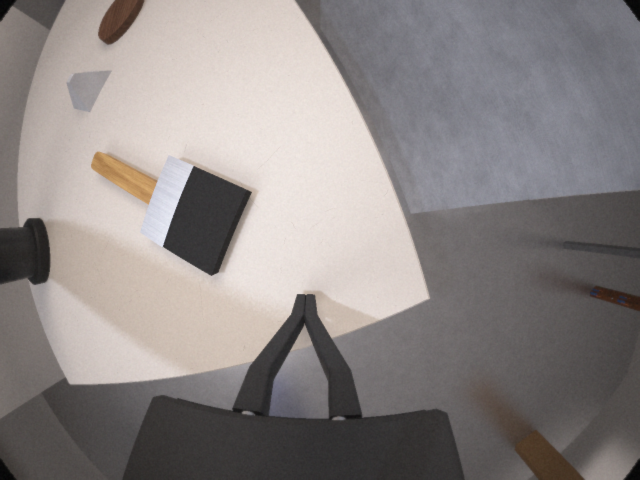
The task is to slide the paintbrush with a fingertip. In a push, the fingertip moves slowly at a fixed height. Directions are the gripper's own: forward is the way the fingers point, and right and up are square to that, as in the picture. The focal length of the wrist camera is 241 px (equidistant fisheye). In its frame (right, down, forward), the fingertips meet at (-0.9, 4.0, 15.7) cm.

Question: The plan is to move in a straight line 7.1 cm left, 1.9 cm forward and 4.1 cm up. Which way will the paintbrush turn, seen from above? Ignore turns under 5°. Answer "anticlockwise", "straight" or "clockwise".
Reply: straight

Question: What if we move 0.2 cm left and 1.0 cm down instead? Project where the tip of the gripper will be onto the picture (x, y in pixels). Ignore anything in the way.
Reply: (303, 311)
